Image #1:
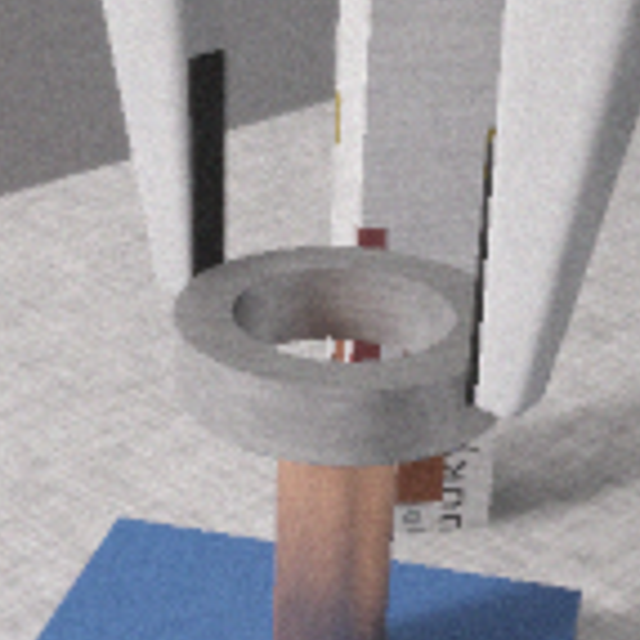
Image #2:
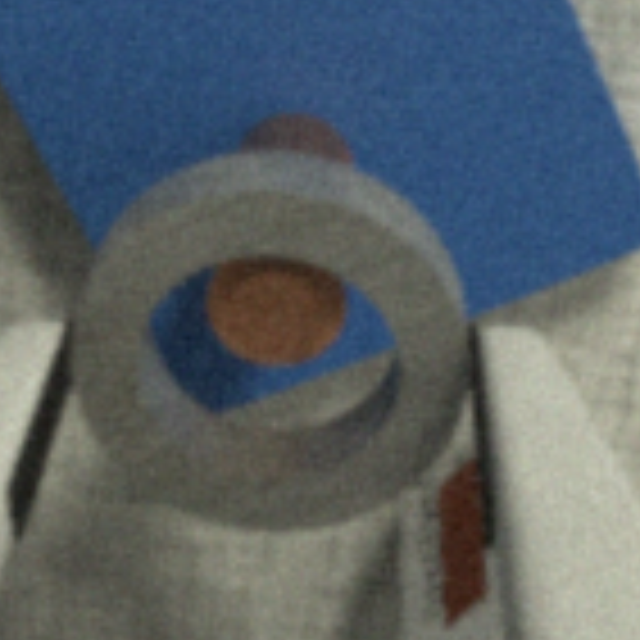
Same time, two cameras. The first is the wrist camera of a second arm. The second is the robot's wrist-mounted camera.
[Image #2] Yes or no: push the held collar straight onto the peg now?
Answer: Yes. It's lined up and straight, so slide it straight on.

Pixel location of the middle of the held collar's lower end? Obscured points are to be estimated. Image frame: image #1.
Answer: (340, 386)

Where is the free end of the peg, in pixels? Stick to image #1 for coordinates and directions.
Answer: (339, 399)

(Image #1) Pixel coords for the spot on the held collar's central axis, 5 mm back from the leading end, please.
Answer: (342, 345)

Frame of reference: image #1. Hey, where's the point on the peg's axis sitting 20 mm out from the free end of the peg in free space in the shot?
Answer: (346, 229)

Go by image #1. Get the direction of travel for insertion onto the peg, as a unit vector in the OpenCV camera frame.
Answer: [-0.03, 0.84, 0.54]

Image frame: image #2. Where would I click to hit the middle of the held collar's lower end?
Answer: (274, 324)

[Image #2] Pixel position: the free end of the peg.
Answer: (275, 316)

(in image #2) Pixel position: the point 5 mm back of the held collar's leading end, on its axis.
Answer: (271, 351)

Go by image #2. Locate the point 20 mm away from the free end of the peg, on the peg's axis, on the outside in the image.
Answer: (261, 429)

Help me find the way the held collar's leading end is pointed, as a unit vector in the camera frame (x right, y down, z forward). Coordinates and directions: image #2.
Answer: [0.00, -0.33, 0.95]

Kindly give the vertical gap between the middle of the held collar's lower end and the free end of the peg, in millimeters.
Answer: 2

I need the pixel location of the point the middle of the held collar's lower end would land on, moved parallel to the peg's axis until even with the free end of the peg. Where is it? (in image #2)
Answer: (275, 316)

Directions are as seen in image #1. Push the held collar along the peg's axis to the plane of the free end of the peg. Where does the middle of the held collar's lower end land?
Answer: (339, 399)
